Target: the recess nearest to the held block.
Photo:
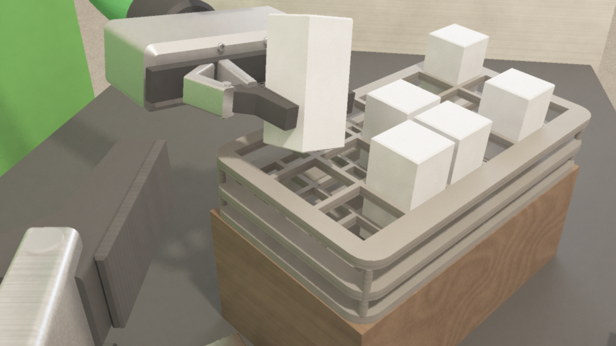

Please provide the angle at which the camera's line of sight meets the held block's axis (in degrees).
79 deg
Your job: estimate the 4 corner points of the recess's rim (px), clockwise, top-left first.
(273, 178), (315, 157), (355, 182), (313, 206)
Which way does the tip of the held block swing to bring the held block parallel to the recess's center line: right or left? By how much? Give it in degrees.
0 deg
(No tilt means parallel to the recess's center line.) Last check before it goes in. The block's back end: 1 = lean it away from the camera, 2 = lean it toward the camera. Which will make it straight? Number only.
2
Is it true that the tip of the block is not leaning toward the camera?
No
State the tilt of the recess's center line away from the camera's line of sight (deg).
54 deg
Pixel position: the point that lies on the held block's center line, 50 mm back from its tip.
(308, 53)
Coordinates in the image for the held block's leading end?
(303, 145)
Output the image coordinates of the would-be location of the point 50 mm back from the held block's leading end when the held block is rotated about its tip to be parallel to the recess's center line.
(307, 62)
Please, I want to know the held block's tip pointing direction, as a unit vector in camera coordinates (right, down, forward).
[-0.06, 0.97, 0.23]
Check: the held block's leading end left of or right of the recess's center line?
left
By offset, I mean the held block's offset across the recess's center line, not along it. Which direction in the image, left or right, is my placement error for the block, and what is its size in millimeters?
Left, 7 mm
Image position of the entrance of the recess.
(314, 180)
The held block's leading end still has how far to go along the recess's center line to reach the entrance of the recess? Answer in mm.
18 mm
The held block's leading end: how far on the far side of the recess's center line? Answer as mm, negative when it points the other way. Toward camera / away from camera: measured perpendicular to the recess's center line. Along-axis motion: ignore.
7
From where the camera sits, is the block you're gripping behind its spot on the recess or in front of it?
Behind
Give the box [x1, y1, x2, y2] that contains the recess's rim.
[273, 157, 355, 206]
